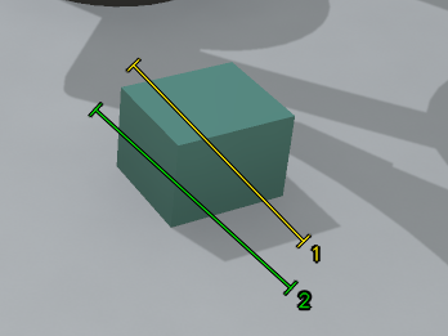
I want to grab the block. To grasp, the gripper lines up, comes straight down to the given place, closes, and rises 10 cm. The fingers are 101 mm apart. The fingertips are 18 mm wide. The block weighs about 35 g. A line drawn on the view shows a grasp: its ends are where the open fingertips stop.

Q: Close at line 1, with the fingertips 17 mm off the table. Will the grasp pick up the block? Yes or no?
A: Yes
